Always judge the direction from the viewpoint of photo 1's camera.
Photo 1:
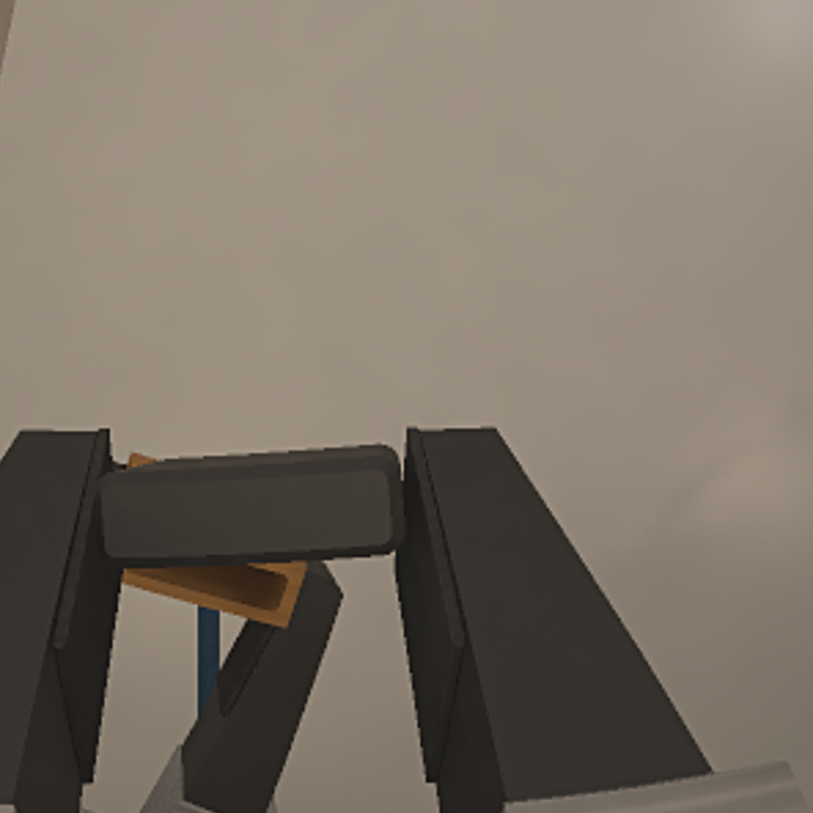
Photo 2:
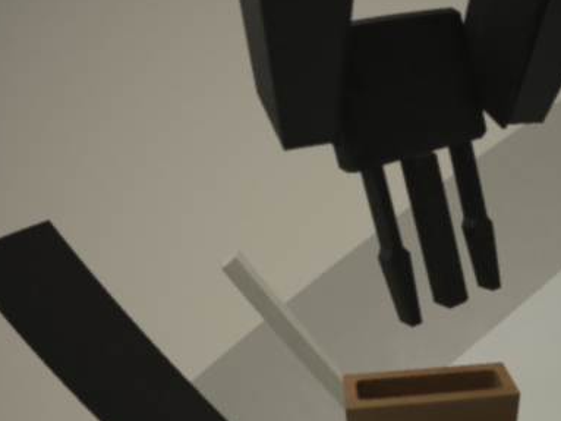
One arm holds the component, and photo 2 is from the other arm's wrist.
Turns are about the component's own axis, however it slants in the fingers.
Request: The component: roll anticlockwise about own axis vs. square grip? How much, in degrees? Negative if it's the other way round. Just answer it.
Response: 4.0
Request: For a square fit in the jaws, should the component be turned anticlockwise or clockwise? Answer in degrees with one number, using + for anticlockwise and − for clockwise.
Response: -4.0
